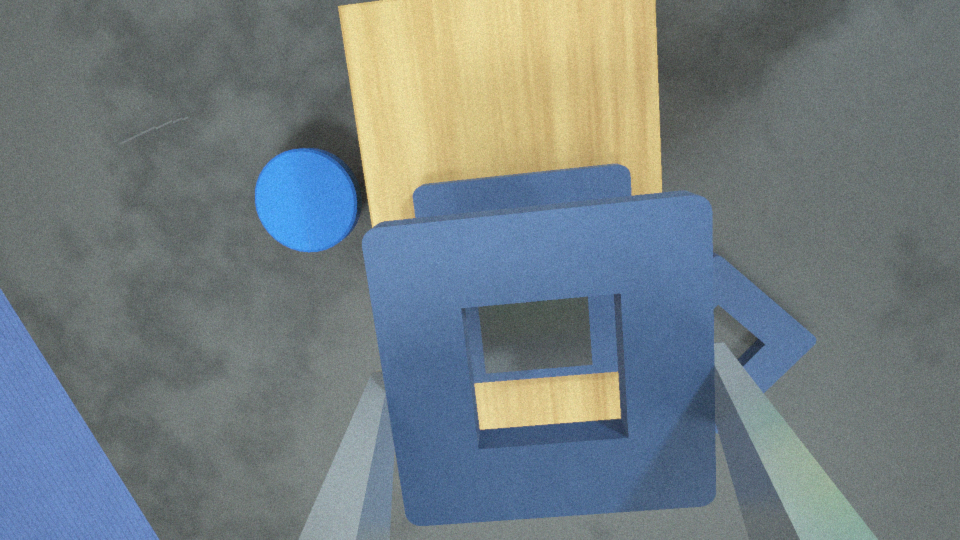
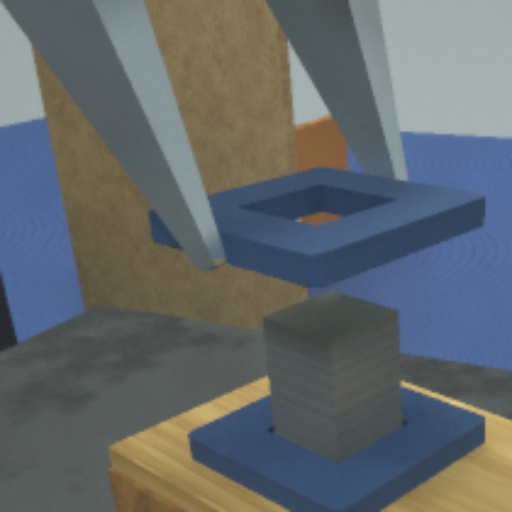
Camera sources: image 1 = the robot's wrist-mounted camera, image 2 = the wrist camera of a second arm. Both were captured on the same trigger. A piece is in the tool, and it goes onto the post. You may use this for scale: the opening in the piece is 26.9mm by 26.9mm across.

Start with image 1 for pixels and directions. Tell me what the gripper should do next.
It's lined up and straight, so push it straight on.
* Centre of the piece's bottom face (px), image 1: (543, 358)
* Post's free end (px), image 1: (534, 318)
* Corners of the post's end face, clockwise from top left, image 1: (474, 271), (585, 260), (592, 364), (485, 373)
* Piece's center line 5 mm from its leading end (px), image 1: (545, 369)
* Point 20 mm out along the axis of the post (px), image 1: (538, 353)
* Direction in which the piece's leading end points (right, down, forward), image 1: [0.04, -0.24, 0.97]
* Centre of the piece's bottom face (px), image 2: (320, 232)
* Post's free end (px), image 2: (330, 313)
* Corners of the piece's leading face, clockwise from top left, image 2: (147, 241), (323, 191), (489, 224), (316, 290)
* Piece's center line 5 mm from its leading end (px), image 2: (318, 211)
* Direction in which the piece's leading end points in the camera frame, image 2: [0.03, 0.89, 0.45]
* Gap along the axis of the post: 20.6 mm
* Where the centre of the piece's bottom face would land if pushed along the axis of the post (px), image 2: (325, 313)
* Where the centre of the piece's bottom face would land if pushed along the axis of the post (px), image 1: (538, 322)
